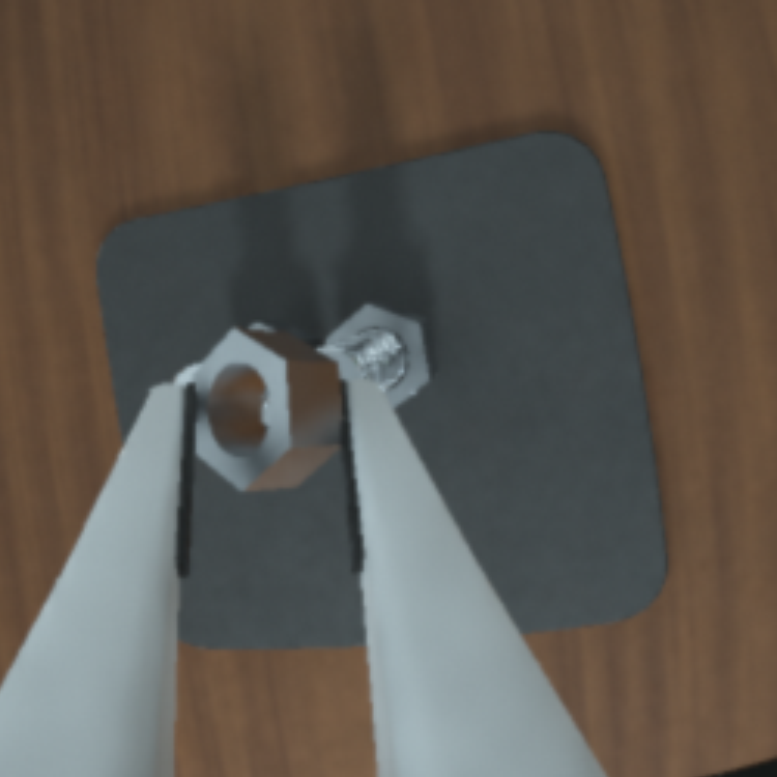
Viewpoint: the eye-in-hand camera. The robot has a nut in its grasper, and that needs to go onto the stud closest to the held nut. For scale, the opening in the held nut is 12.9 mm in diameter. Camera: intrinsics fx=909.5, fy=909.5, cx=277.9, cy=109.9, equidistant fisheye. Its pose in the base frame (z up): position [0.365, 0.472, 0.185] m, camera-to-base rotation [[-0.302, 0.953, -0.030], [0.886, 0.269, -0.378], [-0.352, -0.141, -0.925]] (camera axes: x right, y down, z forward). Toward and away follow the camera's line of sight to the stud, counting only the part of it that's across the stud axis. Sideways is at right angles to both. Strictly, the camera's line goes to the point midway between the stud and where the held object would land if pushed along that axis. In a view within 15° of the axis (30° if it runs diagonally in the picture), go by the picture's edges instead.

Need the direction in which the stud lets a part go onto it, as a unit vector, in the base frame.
[0.00, 0.00, -1.00]
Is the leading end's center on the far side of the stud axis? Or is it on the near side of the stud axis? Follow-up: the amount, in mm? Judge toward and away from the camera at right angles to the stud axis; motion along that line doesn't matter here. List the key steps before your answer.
Leading end at (292, 408), stud at (329, 381)
Gap along the axis ≈ 21.3 mm
Pushed straight on, it lands at (337, 387)
Its miss has a component of 4.8 px to the near side
Scale that way ≈ 5.82 px/mm
Offset = 4.8 / 5.82 = 0.8 mm
Answer: 0.8 mm to the near side
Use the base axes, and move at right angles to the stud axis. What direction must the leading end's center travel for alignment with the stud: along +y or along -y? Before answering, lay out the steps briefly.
Move toward the bottom of the picture ≈ -1.4 mm, along [0.69, 0.72, 0.00]
Move to the far side ≈ 0.8 mm, along [0.72, -0.69, 0.00]
y: -1.4 × 0.72 + 0.8 × -0.69 = -1.6 mm
Answer: -y
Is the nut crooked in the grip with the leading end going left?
No
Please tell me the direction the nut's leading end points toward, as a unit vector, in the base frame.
[-0.04, 0.45, -0.89]
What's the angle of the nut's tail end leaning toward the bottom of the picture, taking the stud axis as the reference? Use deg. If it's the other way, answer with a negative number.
-18
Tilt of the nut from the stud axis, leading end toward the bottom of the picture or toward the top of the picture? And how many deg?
18 deg down
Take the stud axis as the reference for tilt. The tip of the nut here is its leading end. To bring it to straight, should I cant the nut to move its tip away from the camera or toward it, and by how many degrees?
Tip away from the camera, 21°
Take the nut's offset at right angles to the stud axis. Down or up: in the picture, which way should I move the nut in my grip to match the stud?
up
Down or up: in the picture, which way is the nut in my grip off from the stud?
down
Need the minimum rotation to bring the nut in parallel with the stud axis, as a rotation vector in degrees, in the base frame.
[-27, -2, 0]
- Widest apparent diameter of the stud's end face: 70 px
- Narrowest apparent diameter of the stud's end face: 66 px
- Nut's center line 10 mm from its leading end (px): (238, 409)
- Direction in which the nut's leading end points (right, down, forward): [0.73, 0.21, 0.65]
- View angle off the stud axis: 19 deg
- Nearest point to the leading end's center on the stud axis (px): (283, 402)
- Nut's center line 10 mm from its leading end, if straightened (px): (266, 421)
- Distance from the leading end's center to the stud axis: 1.6 mm
